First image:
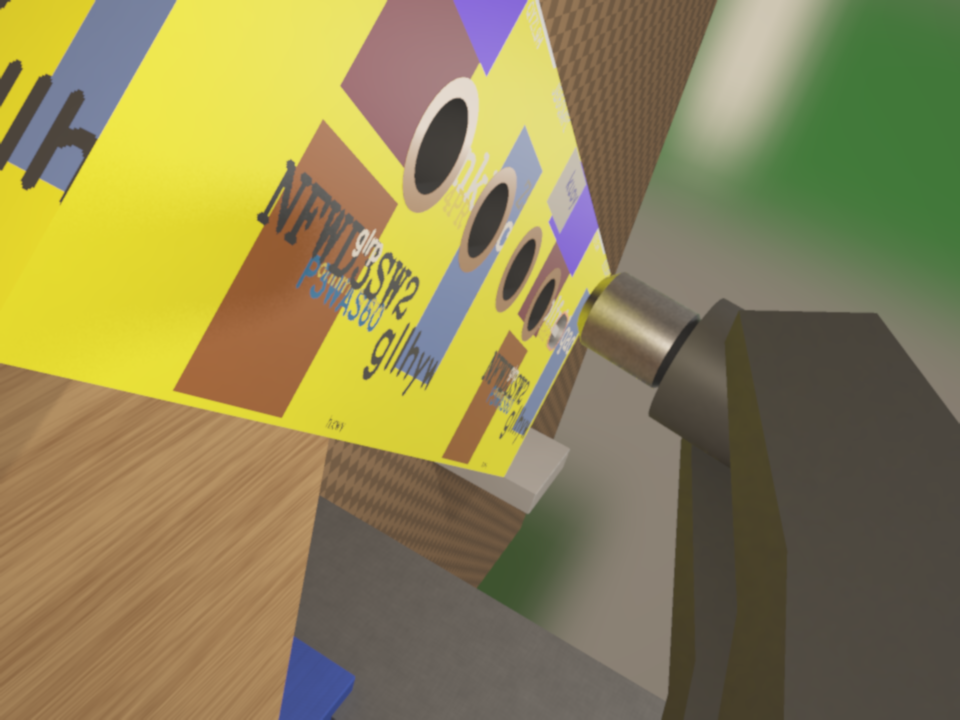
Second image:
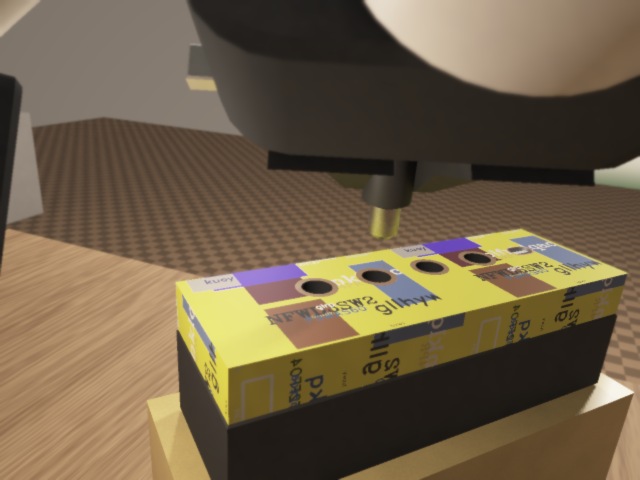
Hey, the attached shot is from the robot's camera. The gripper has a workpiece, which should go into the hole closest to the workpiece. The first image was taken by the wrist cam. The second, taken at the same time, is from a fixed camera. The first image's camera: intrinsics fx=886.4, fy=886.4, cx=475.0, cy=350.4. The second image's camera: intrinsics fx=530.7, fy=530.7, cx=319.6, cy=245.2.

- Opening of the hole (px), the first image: (488, 220)
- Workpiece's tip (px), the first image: (593, 302)
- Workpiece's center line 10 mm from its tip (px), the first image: (659, 341)
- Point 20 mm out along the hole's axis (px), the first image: (617, 280)
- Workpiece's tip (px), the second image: (382, 234)
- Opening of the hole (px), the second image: (376, 276)
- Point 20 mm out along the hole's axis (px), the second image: (381, 227)
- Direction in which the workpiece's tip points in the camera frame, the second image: [-0.05, 0.88, 0.48]
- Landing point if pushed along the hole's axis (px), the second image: (377, 282)
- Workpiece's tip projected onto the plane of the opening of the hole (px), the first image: (468, 243)

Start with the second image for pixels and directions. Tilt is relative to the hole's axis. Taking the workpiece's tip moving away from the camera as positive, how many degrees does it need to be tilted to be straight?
-7°

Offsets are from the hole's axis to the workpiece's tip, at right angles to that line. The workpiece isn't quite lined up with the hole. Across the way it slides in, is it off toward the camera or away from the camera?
toward

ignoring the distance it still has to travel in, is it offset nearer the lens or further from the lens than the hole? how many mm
nearer the lens, 5 mm

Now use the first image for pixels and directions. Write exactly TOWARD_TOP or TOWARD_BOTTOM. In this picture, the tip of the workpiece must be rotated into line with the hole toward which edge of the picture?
TOWARD_BOTTOM

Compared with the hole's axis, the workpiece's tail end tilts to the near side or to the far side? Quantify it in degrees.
5 degrees to the near side

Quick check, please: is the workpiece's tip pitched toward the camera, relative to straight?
No
